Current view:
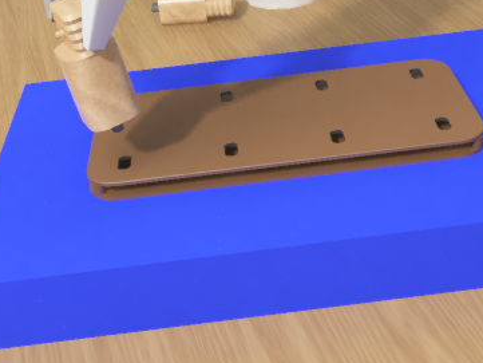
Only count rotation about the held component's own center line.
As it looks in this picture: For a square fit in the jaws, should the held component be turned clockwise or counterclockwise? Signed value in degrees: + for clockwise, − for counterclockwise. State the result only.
-6
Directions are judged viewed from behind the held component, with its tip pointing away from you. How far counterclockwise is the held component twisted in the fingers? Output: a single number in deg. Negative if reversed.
-6
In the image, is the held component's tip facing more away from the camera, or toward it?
Away
